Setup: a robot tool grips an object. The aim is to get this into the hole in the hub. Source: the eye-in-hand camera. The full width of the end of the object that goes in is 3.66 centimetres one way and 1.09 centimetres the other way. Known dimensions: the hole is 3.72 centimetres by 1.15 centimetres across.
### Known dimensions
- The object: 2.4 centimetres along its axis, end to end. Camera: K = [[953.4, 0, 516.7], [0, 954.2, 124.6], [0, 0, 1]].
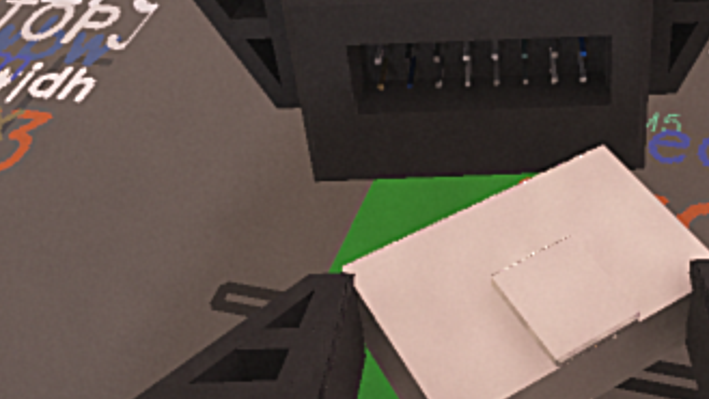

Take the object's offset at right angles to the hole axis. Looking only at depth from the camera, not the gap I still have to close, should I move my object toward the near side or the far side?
Toward the near side.

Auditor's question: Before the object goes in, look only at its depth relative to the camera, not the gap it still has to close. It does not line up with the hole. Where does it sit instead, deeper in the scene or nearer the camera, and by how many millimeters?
Deeper in the scene, 7.0 mm

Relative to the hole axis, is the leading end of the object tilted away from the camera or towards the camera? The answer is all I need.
towards

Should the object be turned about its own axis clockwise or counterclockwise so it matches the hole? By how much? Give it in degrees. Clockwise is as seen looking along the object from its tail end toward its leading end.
0°

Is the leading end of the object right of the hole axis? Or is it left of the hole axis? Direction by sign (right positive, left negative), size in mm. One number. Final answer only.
0.3

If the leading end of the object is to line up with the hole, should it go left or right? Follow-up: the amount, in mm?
left, 0.3 mm

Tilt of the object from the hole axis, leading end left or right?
left

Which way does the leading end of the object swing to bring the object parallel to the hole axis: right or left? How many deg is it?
right, 33°

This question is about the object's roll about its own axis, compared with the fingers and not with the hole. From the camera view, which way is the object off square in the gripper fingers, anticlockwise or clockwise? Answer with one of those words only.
clockwise

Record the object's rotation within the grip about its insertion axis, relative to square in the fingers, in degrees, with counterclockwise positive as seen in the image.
-4°

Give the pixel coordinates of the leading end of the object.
(480,229)

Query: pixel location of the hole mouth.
(481,75)

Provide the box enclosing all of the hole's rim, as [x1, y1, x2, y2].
[345, 35, 612, 114]

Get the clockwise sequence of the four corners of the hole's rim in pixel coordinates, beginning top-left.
(345,45), (612,35), (610,105), (356,114)

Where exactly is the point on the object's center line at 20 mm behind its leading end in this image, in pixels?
(574,347)

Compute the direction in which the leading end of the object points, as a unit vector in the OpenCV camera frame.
[-0.55, -0.59, 0.59]

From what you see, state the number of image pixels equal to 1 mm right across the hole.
7.0

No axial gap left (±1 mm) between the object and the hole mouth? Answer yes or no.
no

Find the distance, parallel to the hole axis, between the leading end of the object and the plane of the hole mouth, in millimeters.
25.8 mm

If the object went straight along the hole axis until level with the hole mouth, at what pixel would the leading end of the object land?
(482,117)
